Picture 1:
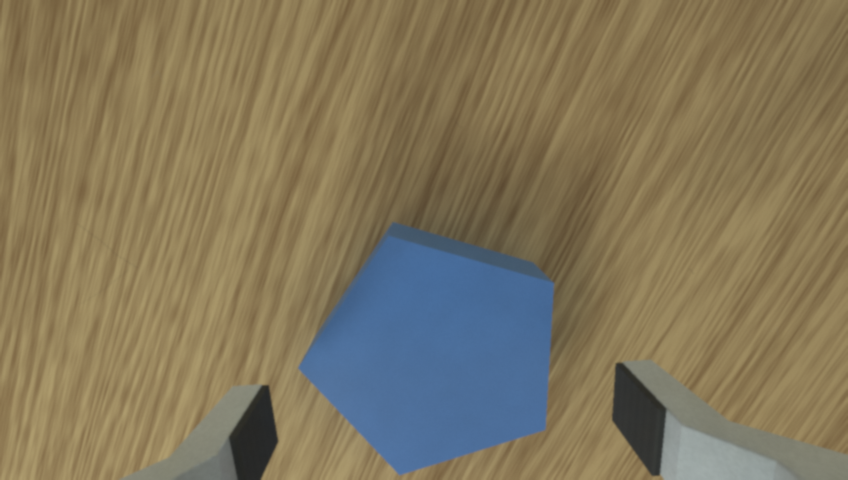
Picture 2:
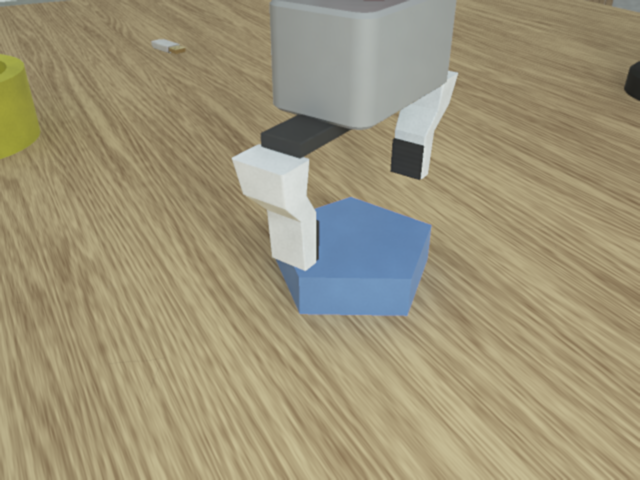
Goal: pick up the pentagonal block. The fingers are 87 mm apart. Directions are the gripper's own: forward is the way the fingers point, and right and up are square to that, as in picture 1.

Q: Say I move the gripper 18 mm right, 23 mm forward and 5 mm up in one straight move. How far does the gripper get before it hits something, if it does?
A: About 19 mm

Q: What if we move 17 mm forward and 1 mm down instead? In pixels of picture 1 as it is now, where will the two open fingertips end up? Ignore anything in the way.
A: [295, 376] and [584, 358]

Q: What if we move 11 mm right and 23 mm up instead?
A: [305, 326] and [662, 304]
